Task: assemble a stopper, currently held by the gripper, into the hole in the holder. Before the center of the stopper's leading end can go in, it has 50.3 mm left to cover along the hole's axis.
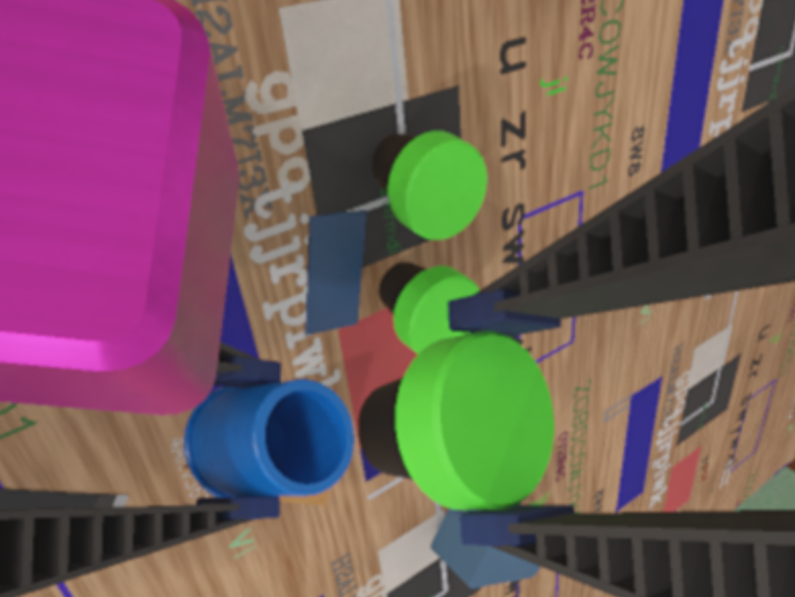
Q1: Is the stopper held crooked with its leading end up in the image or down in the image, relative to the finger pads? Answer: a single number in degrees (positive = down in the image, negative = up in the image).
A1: 0.0
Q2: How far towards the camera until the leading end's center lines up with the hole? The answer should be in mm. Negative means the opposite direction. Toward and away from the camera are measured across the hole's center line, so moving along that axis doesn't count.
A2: -13
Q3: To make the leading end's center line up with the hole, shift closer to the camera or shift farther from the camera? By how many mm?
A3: farther, 13 mm
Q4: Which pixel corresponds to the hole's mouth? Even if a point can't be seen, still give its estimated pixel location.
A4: (307, 437)
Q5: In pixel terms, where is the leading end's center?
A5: (395, 429)
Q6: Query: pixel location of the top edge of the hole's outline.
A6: (302, 389)
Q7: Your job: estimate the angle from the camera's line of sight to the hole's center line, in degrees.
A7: 34.9°
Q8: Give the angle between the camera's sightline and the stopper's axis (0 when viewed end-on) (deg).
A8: 40.8°
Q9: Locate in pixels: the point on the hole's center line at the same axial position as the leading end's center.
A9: (439, 423)
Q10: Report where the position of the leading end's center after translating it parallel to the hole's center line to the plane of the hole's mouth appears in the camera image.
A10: (263, 442)
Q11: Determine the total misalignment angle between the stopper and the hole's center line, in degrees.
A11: 0.0°
